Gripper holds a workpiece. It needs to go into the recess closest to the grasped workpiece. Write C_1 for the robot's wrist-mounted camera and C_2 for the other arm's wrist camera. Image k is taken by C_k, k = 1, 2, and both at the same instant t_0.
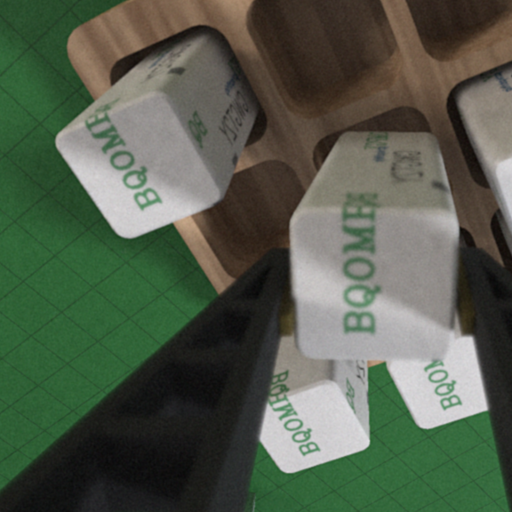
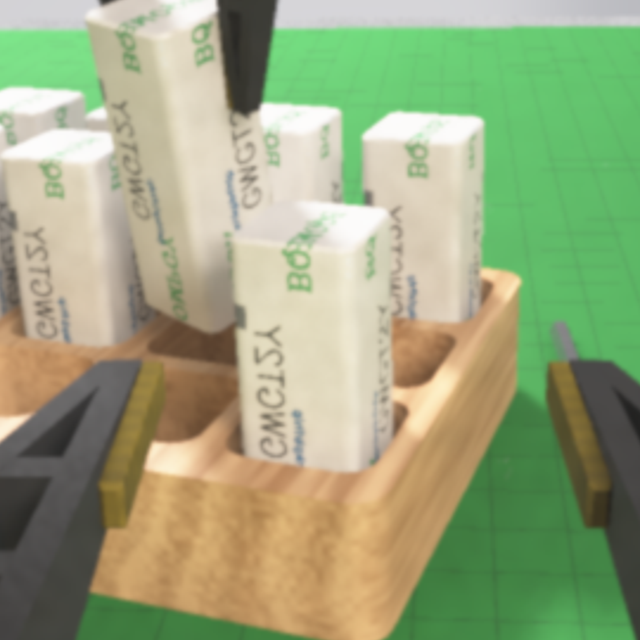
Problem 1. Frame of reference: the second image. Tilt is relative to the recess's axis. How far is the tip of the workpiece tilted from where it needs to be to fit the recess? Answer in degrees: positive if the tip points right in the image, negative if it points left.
+5°

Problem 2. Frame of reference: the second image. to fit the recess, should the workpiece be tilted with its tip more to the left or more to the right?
left

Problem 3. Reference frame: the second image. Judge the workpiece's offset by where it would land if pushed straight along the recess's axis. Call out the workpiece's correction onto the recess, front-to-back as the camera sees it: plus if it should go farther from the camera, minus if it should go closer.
+1.7 mm

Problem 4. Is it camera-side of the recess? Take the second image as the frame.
Yes.

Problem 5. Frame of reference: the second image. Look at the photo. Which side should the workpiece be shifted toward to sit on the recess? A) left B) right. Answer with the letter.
B

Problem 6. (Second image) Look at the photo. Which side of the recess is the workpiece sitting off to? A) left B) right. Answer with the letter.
A

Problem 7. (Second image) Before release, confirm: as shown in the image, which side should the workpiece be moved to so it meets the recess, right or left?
Right

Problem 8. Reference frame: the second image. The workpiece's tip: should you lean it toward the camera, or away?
toward

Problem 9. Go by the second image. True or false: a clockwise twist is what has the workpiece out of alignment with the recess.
True
